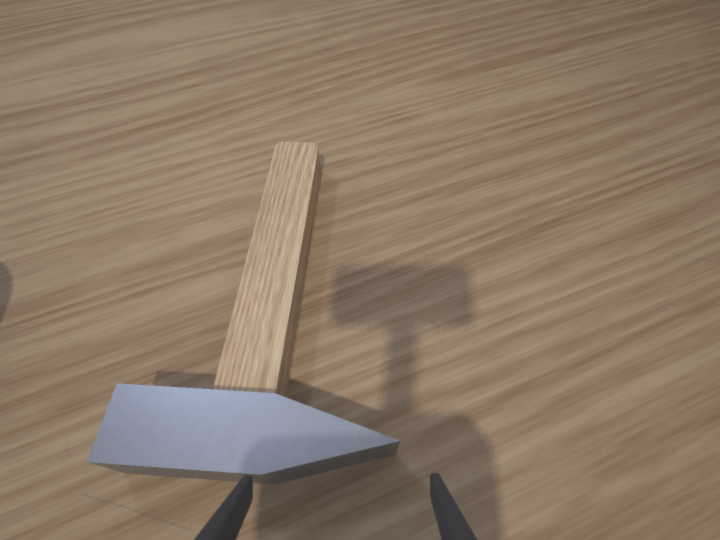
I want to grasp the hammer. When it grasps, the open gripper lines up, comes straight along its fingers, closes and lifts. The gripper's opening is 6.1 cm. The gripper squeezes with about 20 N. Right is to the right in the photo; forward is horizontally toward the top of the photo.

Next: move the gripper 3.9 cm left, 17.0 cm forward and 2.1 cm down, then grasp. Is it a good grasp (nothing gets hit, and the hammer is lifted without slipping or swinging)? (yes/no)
no
